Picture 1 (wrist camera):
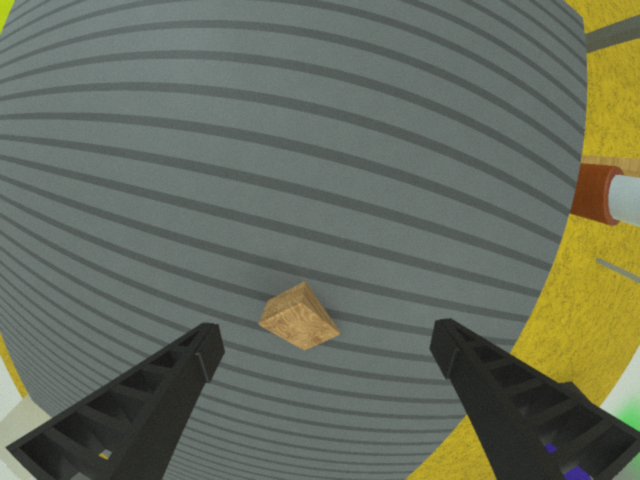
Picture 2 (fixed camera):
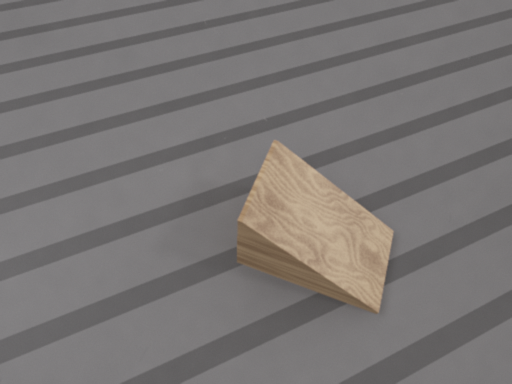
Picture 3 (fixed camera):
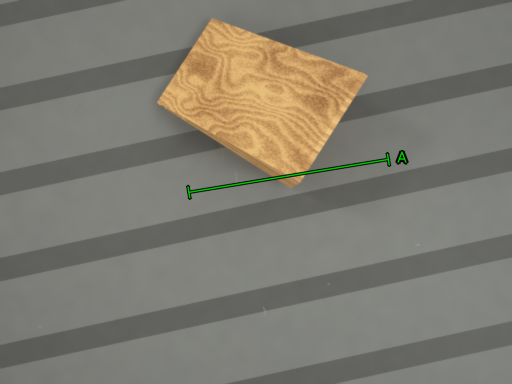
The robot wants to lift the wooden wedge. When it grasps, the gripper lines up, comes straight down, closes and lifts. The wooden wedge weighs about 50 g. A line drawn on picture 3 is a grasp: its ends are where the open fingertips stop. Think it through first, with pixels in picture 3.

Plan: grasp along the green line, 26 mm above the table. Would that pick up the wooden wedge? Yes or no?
Open fingertips: (188, 192) and (388, 159)
Way in: clear.
The fingers overlap it by 20 mm from their tips.
They meet a corner or a slope.
That's too steep for friction to hold.
Answer: No
